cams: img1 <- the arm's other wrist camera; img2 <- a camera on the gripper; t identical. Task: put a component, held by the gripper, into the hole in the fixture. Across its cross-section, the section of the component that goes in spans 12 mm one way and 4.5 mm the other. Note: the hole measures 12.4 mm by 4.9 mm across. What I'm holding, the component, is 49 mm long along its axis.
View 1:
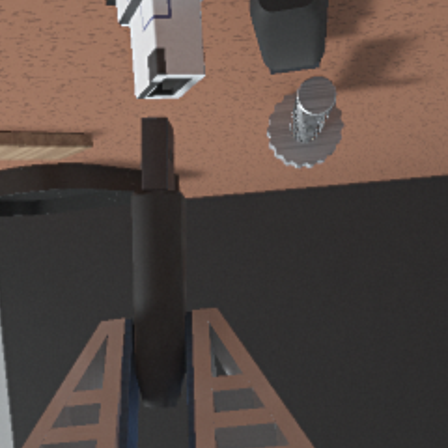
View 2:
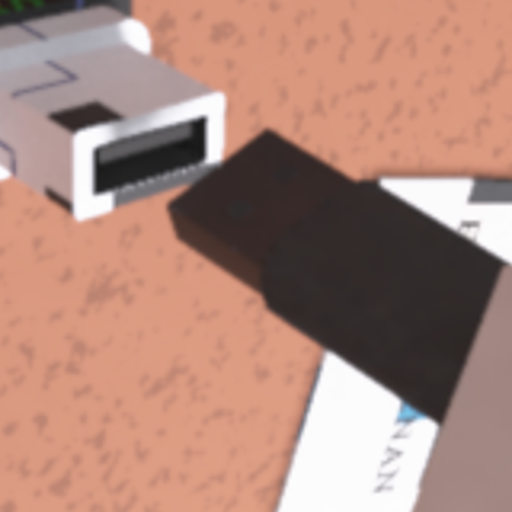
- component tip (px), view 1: [157, 122]
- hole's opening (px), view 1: [168, 87]
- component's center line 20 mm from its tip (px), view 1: [159, 239]
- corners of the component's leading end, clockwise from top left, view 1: [140, 117], [167, 116], [174, 128], [149, 128]
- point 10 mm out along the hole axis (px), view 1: [173, 148]
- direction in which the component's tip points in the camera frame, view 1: [-0.02, -0.99, -0.13]
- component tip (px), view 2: [221, 181]
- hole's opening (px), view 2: [151, 155]
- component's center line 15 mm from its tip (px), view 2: [344, 260]
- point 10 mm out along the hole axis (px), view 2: [228, 200]
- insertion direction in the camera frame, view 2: [-0.75, -0.44, 0.49]
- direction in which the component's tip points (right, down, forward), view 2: [-0.76, -0.48, 0.43]
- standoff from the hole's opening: 0.50 cm
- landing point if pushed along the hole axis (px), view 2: [183, 159]
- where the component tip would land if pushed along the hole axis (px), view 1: [155, 92]
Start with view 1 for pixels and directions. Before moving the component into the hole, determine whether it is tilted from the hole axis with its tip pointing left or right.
right
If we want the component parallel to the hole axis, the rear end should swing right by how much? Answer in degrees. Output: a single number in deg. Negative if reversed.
4
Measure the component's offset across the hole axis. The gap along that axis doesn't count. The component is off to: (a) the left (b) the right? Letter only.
a
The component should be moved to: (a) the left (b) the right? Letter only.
b
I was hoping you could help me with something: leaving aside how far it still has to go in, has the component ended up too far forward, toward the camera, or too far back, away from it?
back
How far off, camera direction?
3.0 mm too far from the camera.
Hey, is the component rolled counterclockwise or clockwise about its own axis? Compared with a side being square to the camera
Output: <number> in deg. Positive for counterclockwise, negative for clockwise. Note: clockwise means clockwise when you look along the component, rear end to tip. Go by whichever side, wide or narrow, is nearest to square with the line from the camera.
7
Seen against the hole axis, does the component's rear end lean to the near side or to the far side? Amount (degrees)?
1° to the far side
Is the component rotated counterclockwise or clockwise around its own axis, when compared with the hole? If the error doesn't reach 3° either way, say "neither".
counterclockwise
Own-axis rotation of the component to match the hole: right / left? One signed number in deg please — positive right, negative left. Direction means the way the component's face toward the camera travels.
21
